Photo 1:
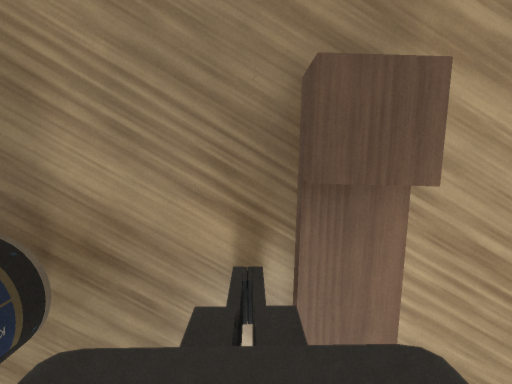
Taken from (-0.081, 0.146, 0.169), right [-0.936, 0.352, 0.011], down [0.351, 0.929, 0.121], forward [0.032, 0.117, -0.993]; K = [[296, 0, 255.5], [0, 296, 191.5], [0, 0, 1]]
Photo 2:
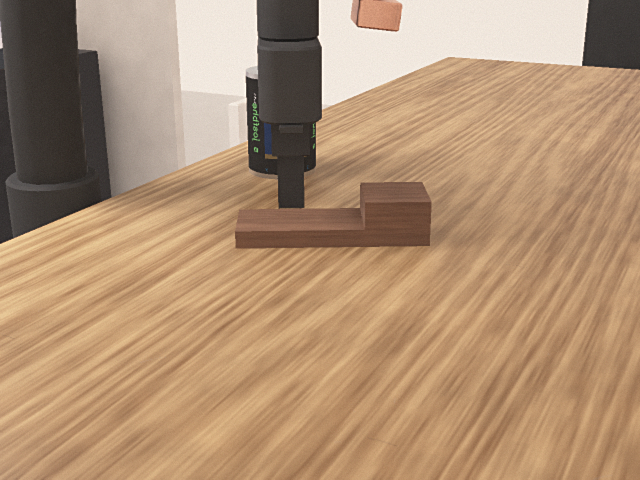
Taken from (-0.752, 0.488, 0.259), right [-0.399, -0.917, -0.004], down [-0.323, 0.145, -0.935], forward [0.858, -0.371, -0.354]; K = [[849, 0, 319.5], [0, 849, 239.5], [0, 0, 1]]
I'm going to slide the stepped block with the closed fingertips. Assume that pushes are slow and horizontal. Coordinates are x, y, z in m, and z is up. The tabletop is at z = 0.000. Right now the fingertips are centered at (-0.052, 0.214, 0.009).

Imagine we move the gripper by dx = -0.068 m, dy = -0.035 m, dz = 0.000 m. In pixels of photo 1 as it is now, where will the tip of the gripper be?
(342, 187)

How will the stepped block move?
It slides along with almost no turn.

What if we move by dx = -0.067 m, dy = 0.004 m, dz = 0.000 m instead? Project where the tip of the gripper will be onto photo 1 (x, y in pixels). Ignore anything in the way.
(361, 251)

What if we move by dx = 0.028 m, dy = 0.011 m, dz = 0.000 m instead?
(209, 320)

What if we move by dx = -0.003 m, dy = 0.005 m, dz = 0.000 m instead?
(257, 293)
